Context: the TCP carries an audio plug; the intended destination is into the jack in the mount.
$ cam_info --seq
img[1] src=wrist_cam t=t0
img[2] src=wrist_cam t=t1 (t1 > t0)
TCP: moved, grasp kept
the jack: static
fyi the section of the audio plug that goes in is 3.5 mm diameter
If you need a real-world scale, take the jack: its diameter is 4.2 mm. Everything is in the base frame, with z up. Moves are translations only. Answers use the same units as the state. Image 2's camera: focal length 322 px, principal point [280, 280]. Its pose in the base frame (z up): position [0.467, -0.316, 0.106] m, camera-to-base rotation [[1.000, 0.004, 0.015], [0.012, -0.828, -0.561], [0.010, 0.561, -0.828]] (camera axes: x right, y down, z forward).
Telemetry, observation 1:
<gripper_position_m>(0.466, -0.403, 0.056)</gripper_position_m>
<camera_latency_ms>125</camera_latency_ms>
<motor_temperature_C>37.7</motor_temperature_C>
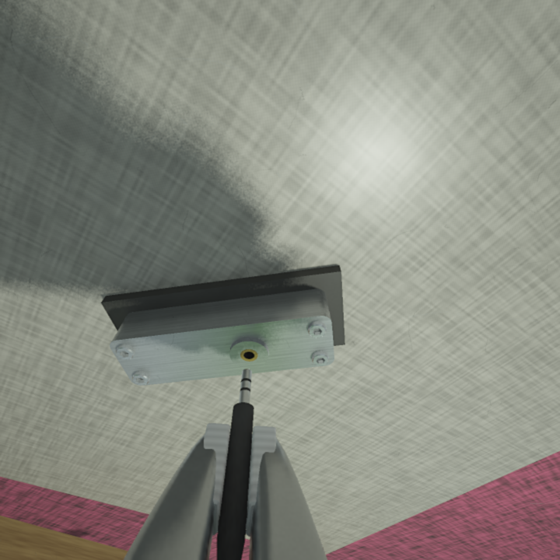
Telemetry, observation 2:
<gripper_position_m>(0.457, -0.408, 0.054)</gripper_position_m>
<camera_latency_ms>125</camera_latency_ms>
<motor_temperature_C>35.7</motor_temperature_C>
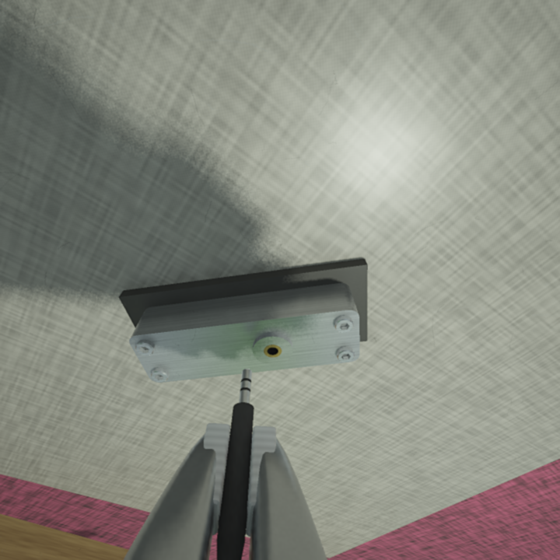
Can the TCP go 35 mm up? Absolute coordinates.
(0.457, -0.408, 0.089)
